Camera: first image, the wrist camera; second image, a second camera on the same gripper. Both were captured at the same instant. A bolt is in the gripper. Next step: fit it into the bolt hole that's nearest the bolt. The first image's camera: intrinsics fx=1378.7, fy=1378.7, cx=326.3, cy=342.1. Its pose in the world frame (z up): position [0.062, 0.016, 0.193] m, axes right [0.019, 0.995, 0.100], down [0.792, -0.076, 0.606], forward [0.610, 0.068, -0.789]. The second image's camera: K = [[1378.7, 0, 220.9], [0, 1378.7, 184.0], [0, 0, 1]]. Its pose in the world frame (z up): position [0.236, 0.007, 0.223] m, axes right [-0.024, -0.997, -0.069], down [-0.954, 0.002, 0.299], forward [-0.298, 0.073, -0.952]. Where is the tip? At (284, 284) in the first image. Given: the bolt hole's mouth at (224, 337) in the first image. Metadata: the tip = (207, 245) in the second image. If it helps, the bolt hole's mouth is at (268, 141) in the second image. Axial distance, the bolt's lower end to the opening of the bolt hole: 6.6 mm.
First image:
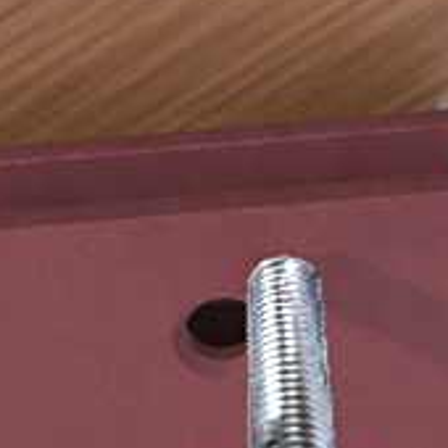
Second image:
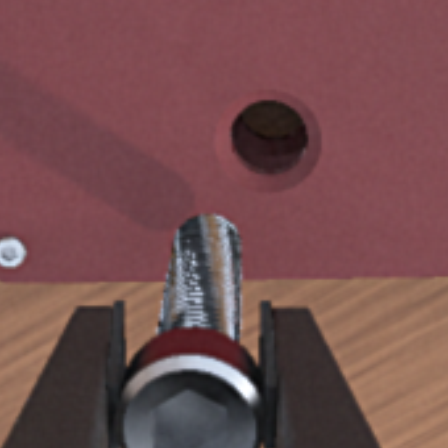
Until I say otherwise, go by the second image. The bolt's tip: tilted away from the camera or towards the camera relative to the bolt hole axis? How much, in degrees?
away, 1°
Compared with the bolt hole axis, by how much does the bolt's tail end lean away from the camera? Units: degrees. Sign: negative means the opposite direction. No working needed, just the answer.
-1
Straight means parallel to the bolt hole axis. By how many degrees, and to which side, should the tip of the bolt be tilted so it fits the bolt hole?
3° to the right
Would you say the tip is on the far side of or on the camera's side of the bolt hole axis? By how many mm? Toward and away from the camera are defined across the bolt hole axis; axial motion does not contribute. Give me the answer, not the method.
far side, 14.8 mm
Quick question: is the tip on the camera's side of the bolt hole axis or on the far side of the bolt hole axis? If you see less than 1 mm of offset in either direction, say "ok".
far side
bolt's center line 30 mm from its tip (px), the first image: (291, 432)
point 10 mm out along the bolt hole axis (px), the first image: (227, 381)
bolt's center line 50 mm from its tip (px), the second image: (192, 400)
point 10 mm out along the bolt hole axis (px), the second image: (265, 161)
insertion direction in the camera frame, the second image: [0.07, -0.30, 0.95]
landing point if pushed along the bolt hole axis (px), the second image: (210, 230)
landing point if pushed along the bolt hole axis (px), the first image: (280, 256)
